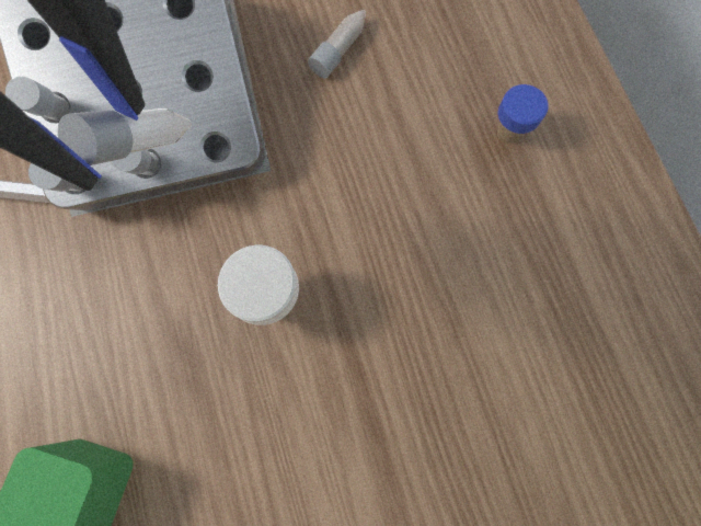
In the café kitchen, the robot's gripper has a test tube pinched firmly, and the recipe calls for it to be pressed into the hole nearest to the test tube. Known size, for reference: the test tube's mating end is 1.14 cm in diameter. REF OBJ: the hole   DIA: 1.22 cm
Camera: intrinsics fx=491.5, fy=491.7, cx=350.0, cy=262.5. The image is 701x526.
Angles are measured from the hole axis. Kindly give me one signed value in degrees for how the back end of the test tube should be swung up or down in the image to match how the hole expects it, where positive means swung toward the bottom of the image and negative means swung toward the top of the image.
-17°

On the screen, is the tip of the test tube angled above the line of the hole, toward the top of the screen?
Yes

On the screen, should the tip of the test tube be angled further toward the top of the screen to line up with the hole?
No

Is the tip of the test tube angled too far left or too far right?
Too far right

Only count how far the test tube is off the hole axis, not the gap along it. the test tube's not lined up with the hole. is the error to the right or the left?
to the right

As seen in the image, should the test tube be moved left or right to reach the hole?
Left

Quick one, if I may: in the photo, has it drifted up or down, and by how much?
Down, 3 mm

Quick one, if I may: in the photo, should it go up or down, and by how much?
Up, 3 mm
